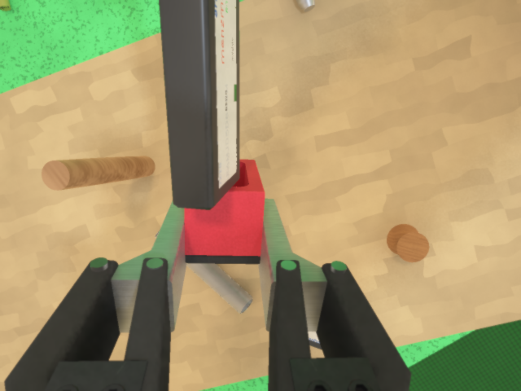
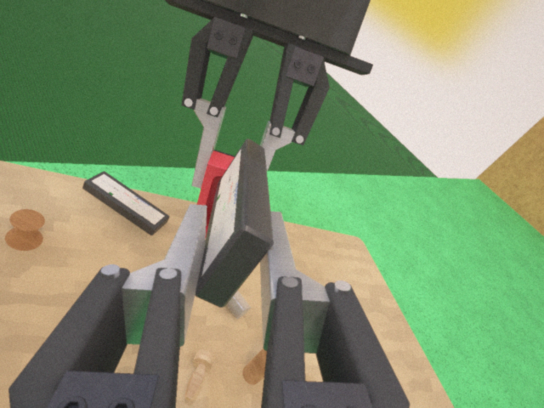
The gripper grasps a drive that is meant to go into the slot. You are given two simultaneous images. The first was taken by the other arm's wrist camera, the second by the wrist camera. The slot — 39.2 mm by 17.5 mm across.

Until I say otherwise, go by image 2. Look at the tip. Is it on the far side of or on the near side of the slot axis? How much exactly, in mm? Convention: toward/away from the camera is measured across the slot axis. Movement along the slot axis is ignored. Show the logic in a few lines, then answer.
Image 2: tip at x=240, y=167, slot at x=219, y=206
Image 1: tip at x=210, y=192, slot at x=225, y=171
Let g be the gap along the axis, d the offset away from image 2's camera, and s the offset to the right in image 2
s ≈ 6.3 mm
In image 2 it looks -25.5 mm out along the axis: 0.45 g + 0.89 d - 0.03 s = -25.5
In image 1 it looks -7.0 mm out along the axis: 0.96 g + 0.26 d - 0.01 s = -7.0
Solving: g = 0.6 mm, d = -28.7 mm
Answer: 28.7 mm to the near side
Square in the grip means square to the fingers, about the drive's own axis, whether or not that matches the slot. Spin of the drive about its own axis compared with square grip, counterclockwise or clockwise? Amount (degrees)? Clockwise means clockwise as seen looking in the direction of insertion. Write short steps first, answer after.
Across its tip, its midline runs from x=233, y=162 to x=248, y=171
Square in the fingers, that would run from x=231, y=166 to x=249, y=167
So it's rolled about 27° clockwise
Answer: 27° clockwise
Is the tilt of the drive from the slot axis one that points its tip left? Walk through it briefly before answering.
Tip at x=240, y=167
50 mm back along its center line: x=237, y=206
If it were straight, that would be at x=233, y=203
The difference has a component of 4.8 px right
At about 2.21 px/mm, that's 4.8 / 2.21 = 2.2 mm
Its rear end leans asin(2.2 / 50) = 3° that way, so its tip points left
Answer: yes
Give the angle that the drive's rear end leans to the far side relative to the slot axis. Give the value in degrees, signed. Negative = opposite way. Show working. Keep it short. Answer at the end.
Tip at x=240, y=167
50 mm back along its center line: x=237, y=206
If it were straight, that would be at x=233, y=203
The difference has a component of 1.9 px to the far side
At about 1.98 px/mm, that's 1.9 / 1.98 = 1.0 mm
Its rear end leans asin(1.0 / 50) = 1° that way, so its tip points to the near side
Answer: 1
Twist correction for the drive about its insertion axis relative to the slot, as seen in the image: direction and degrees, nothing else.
counterclockwise 15°
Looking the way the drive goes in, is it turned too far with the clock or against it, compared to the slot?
With it
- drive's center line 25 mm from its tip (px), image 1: x=208, y=115
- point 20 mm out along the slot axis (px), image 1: x=227, y=122
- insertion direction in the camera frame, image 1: [-0.06, 0.94, 0.34]
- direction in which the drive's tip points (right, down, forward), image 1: [-0.02, 0.94, 0.33]
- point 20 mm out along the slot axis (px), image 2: x=215, y=222
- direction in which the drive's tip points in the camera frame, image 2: [-0.04, -0.47, 0.88]
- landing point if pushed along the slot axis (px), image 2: x=240, y=166
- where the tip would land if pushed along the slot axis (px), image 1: x=210, y=194
